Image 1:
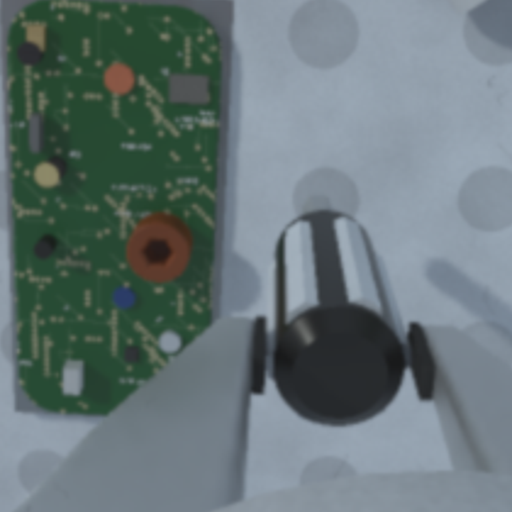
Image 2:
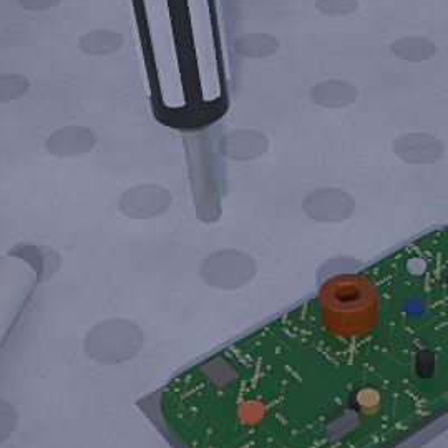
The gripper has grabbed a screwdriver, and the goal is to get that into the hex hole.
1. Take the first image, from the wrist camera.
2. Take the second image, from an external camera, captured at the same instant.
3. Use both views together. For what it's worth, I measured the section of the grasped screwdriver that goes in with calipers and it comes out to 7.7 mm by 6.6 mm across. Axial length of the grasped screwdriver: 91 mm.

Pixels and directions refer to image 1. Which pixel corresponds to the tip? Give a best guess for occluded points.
(317, 207)
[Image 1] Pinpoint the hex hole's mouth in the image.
(157, 253)
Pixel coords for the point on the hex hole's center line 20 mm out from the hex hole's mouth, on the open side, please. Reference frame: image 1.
(147, 280)
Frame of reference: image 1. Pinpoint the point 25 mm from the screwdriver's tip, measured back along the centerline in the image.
(321, 240)
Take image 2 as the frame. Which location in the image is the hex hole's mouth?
(347, 291)
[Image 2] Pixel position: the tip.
(209, 216)
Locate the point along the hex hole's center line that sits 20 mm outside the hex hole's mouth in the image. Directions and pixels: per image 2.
(344, 237)
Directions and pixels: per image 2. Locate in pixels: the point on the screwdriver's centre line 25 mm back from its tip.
(197, 144)
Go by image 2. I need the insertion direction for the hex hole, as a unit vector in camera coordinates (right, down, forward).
[0.06, 0.68, 0.73]
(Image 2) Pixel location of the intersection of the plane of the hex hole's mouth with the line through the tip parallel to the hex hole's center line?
(215, 252)
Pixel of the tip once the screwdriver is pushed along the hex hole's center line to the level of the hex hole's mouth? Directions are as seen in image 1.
(315, 192)
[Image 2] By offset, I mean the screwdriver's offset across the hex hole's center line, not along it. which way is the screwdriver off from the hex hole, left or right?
left
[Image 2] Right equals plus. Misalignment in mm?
-37.3 mm
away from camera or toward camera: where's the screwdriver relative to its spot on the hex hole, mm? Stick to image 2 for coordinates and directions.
away from camera, 24.0 mm
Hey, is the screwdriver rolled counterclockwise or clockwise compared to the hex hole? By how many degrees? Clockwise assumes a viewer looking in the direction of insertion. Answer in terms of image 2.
Counterclockwise, 1°
